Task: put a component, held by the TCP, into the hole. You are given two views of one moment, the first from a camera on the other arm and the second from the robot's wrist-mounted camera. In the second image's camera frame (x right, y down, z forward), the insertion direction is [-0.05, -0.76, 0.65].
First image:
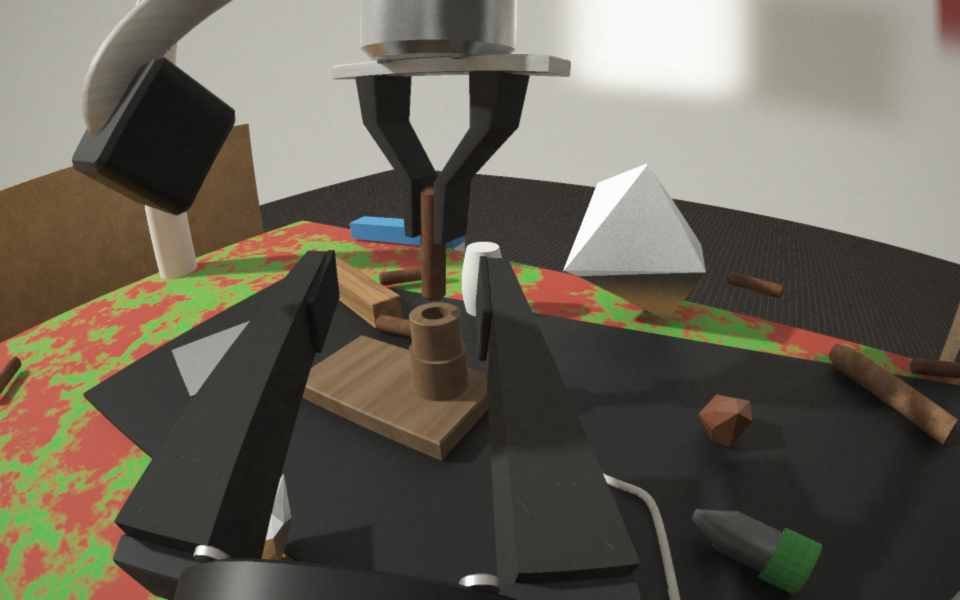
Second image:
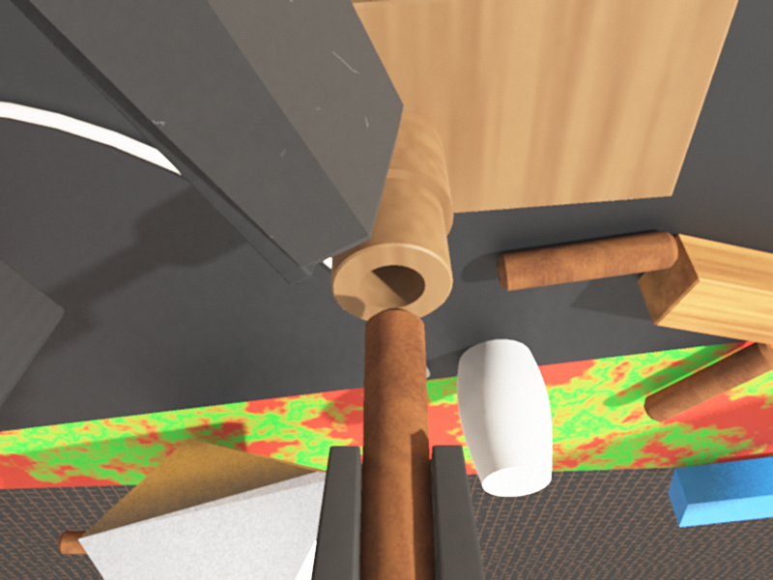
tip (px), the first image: (433, 297)
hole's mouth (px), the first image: (435, 313)
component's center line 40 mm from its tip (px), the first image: (433, 204)
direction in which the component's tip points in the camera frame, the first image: [-0.03, 0.91, 0.42]
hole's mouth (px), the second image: (392, 287)
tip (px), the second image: (394, 319)
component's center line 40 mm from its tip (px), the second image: (397, 555)
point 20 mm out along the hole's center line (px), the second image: (398, 381)
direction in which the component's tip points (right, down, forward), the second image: [0.00, -0.78, 0.62]
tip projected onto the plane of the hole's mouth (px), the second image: (392, 287)
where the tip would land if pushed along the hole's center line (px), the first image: (435, 312)
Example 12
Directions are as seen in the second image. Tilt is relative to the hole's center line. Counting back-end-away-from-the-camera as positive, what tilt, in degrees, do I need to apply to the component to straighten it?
-2.0 degrees
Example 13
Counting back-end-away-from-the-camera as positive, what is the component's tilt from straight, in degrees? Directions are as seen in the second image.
2.0 degrees
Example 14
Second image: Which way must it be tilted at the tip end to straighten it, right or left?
left
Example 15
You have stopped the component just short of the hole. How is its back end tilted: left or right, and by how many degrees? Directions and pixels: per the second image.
Left, 2.6°
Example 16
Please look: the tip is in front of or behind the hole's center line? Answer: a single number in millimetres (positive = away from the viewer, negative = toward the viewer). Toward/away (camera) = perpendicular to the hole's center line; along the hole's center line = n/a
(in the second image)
0.1
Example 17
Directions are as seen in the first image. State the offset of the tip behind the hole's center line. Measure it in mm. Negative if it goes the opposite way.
0.1
